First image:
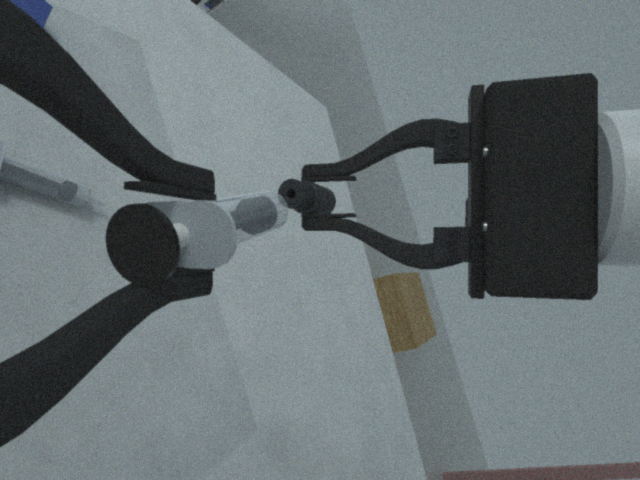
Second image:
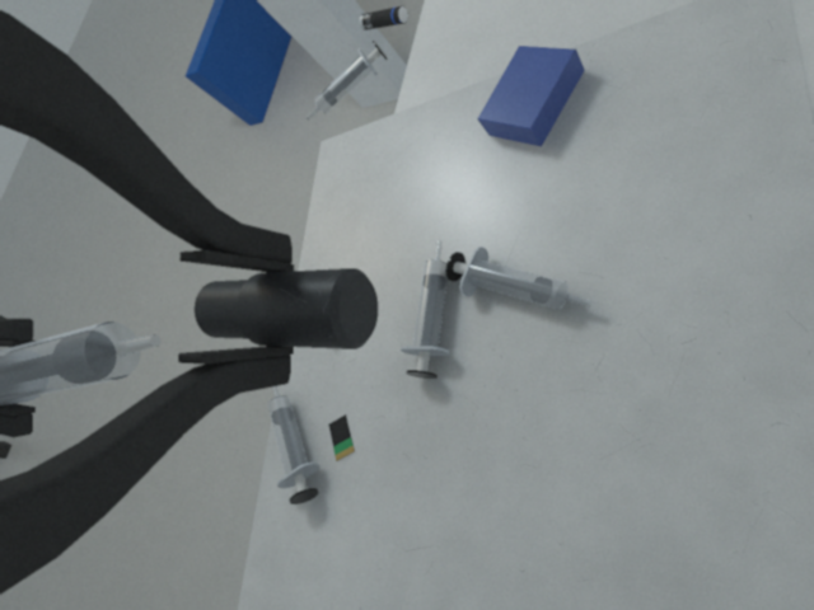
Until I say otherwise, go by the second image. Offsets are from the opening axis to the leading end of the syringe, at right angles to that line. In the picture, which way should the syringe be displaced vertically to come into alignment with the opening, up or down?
Up
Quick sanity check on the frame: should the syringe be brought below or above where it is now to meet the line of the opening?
Above
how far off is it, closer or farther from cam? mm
closer, 5 mm
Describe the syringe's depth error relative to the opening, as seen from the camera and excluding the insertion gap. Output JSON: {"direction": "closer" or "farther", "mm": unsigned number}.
{"direction": "closer", "mm": 5}
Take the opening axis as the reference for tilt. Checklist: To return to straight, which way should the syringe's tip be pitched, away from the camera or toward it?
The tip should be pitched 4.1° toward the camera.
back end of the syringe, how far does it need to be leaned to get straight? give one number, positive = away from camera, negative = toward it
+4.1°
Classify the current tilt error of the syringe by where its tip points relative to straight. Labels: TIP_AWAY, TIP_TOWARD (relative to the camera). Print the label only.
TIP_AWAY
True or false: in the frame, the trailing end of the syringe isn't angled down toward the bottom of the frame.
False
